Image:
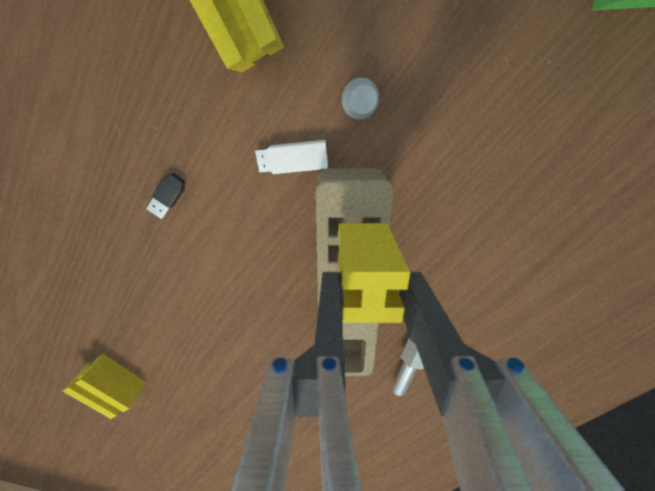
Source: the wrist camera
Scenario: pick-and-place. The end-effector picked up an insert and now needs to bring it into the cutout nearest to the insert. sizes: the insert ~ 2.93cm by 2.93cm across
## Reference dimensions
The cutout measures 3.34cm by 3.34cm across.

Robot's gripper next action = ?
Shift the insert 0.0046 m to the left and 0.0025 m away from the viewer. Then push it straight in.

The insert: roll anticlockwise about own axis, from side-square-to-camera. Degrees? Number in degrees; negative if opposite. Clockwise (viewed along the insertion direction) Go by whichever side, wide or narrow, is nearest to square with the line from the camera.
-14

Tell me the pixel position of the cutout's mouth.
x=353, y=241

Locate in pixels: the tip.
x=361, y=244

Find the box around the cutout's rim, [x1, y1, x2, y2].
[328, 218, 380, 262]

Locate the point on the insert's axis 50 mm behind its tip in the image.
x=372, y=294

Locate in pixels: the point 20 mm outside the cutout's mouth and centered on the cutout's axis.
x=356, y=256

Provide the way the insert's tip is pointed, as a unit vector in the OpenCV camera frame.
[0.00, -0.47, 0.88]

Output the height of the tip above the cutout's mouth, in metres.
0.0116 m

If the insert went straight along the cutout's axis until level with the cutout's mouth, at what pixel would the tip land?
x=359, y=236

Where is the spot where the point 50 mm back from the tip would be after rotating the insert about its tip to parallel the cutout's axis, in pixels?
x=372, y=294

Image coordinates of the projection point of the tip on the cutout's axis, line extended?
x=355, y=249
